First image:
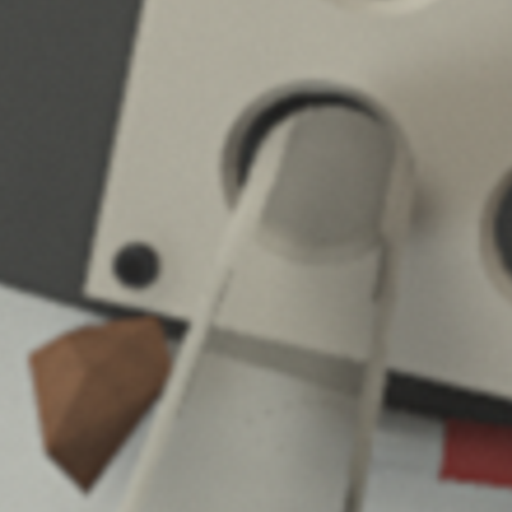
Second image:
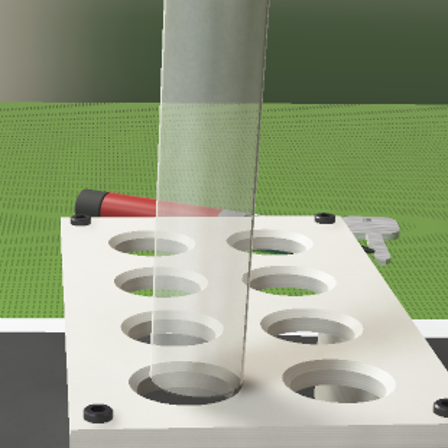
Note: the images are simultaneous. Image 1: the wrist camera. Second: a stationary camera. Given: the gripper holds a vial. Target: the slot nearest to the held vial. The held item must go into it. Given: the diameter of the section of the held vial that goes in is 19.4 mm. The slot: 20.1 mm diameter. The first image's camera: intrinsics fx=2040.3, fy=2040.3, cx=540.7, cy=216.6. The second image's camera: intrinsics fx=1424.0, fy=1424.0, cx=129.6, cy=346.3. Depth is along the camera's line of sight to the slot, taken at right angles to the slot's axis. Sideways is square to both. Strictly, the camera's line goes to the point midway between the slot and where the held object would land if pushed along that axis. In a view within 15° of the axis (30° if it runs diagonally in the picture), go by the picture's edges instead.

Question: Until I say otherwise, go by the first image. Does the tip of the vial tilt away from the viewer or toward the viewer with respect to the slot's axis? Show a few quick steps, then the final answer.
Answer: If it were straight, the vial would be seen about 18° from end-on
It's seen about 21° from end-on
Its tail end leans 21 - 18 = 3° away from the viewer, so its tip points toward the viewer
Answer: toward
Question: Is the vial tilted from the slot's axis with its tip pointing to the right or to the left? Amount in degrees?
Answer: 1° left
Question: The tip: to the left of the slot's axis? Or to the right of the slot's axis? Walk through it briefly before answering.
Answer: Tip at [334, 181], slot at [317, 173]
Gap along the axis ≈ 0.7 mm
Pushed straight in, it lands at [335, 180]
Its miss has a component of 18.9 px to the right
Scale that way ≈ 8.35 px/mm
Offset = 18.9 / 8.35 = 2.3 mm
Answer: right
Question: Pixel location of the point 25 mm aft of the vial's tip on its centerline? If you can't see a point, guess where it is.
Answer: [313, 260]
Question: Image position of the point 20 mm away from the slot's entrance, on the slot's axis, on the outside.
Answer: [298, 224]
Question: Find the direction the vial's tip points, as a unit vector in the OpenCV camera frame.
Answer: [0.00, -0.36, 0.93]
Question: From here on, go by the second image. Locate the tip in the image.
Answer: [196, 379]
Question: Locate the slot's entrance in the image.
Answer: [185, 382]
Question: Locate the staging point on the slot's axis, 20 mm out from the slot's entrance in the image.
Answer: [187, 291]
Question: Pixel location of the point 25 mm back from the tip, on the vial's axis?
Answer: [202, 267]
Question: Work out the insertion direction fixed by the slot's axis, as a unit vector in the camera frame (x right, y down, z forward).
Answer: [-0.01, 0.93, 0.37]
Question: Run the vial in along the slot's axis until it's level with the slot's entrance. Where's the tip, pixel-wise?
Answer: [196, 382]
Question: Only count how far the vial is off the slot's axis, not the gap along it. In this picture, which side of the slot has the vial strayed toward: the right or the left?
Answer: It has strayed toward the right.
